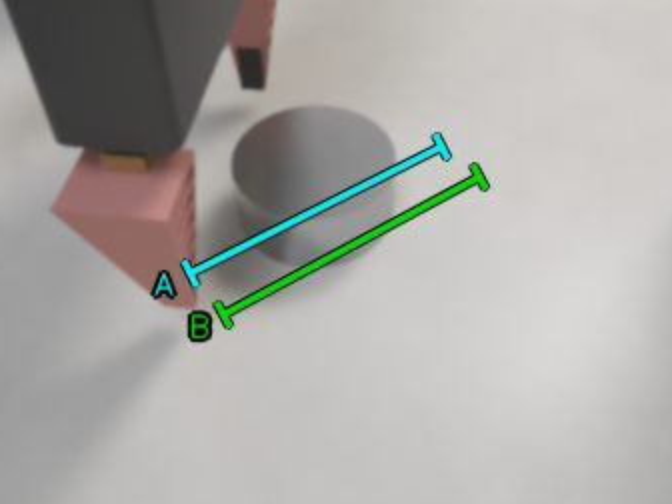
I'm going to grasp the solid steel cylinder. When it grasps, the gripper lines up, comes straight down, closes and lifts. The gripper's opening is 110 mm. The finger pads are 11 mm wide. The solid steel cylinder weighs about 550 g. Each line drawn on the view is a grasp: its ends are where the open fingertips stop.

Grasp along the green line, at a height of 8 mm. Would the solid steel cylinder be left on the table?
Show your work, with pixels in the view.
Open fingertips: (223, 314) and (479, 176)
Way in: clear.
The fingers overlap it by 17 mm from their tips.
They meet a corner or a slope.
That's too steep for friction to hold.
Answer: Yes
